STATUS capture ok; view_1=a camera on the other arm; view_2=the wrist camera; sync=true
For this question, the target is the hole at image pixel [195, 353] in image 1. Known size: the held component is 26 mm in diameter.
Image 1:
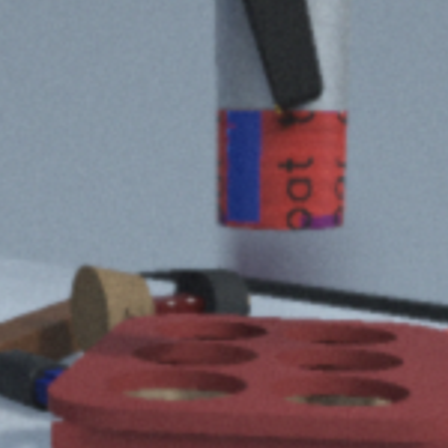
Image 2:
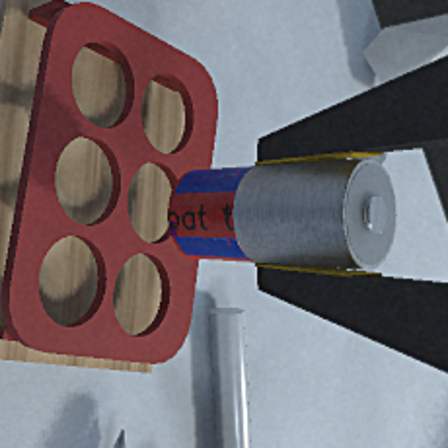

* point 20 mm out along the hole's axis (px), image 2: (137, 178)
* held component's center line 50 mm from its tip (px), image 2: (372, 214)
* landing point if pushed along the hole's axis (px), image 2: (125, 214)
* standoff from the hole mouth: 28.0 mm
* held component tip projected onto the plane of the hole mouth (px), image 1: (275, 362)
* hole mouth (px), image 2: (89, 180)
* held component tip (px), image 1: (279, 225)
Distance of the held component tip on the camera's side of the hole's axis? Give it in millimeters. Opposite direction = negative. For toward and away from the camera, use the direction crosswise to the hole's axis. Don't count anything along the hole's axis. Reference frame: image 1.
8.3
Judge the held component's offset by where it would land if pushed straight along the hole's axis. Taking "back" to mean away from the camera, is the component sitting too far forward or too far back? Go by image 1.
too far forward
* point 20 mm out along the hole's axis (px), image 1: (196, 259)
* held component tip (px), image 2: (196, 214)
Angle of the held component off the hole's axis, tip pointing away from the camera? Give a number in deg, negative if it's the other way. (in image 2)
1
